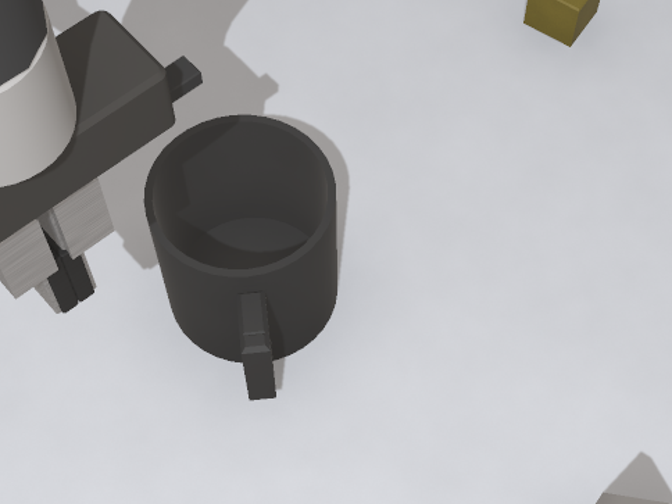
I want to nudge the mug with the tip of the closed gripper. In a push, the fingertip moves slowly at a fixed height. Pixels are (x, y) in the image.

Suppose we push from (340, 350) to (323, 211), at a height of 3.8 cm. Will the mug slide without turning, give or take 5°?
No.
